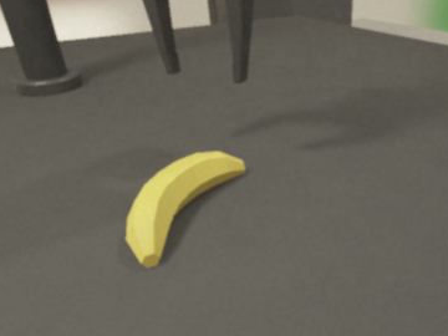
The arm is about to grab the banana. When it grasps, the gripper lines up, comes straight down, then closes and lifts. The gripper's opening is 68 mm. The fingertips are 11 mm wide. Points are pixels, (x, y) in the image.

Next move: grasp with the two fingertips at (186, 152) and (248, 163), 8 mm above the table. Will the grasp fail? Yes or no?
Yes
